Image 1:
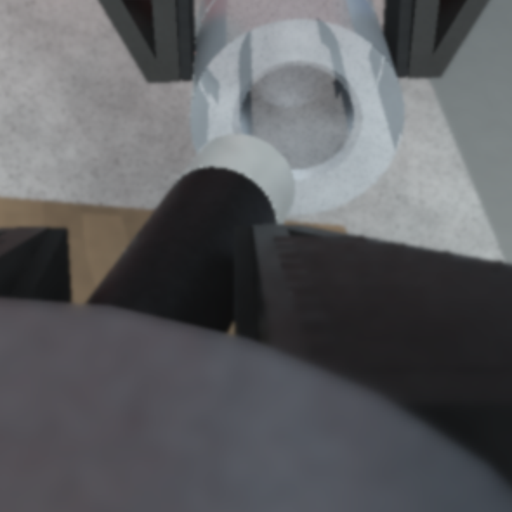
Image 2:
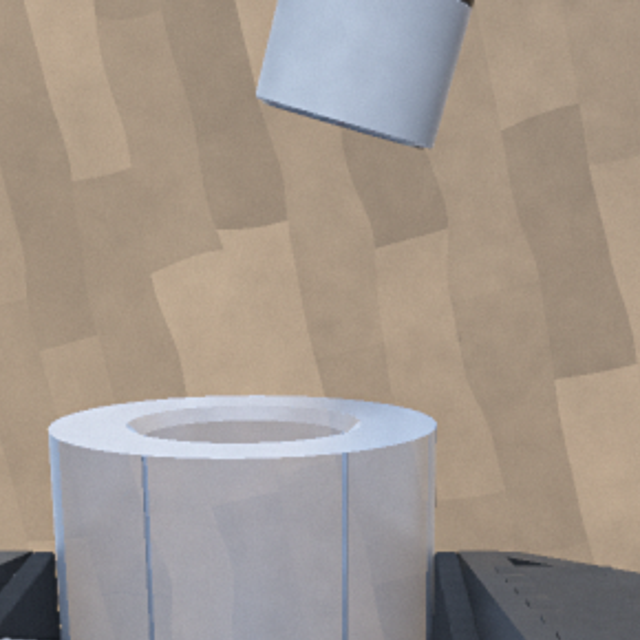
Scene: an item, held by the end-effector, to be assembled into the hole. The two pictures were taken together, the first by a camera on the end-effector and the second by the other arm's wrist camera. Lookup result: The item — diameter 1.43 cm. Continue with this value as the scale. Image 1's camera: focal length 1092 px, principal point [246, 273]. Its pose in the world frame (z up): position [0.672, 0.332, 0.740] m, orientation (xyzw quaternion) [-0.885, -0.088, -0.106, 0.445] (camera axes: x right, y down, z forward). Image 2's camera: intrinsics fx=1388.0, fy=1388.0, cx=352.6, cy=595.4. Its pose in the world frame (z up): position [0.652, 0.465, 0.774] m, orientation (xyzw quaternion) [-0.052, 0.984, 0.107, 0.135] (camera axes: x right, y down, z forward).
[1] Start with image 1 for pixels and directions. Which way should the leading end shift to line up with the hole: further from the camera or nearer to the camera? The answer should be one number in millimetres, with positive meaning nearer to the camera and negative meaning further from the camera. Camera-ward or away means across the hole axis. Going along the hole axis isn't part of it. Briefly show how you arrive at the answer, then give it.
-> Image 1: leading end at [242, 183], hole at [297, 122]
Image 2: leading end at [343, 126], hole at [244, 422]
Let g be the gap along the axis, d the offset away from image 1's camera, and s the offset to the right in image 1
s ≈ -8.2 mm
In image 1 it looks 7.0 mm out along the axis: 0.43 g + 0.9 d + 0.05 s = 7.0
In image 2 it looks 22.7 mm out along the axis: 0.99 g + 0.16 d = 22.7
Solving: g = 23.4 mm, d = -2.9 mm
Answer: -2.9

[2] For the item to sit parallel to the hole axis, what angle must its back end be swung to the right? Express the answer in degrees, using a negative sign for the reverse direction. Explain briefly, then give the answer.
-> Leading end at [242, 183]
30 mm back along its center line: [171, 298]
If it were straight, that would be at [245, 314]
The difference has a component of 72.5 px to the left
At about 9.25 px/mm, that's 72.5 / 9.25 = 7.8 mm
Its back end leans asin(7.8 / 30) = 15° that way, so its leading end points to the right
Answer: 15

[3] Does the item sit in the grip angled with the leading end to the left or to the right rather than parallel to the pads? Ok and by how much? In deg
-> 15° right

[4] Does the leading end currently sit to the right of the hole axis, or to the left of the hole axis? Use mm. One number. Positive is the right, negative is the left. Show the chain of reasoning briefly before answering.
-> Leading end at [242, 183], hole at [297, 122]
Gap along the axis ≈ 23.5 mm
Pushed straight in, it lands at [241, 109]
Its miss has a component of 54.9 px to the left
Scale that way ≈ 6.69 px/mm
Offset = 54.9 / 6.69 = 8.2 mm
Answer: -8.2

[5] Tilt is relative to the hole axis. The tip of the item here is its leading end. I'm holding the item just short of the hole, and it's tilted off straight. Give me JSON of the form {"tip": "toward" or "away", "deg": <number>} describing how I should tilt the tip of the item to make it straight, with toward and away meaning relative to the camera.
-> {"tip": "toward", "deg": 4}

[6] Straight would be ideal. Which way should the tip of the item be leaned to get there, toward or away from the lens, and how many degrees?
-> Toward the lens, 4°
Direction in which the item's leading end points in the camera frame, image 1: [0.25, -0.48, 0.84]
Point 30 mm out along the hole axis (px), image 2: [235, 38]
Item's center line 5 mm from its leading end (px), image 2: [360, 59]
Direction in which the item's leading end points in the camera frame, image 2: [-0.27, 0.91, 0.32]
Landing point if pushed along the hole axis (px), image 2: [344, 427]

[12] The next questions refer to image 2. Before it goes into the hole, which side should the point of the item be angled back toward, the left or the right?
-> It should be angled back toward the right.

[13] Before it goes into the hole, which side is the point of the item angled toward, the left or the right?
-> It's angled toward the left.

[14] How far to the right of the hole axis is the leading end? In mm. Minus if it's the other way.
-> 8.3

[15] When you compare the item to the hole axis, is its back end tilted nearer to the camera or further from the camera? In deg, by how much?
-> 4° nearer
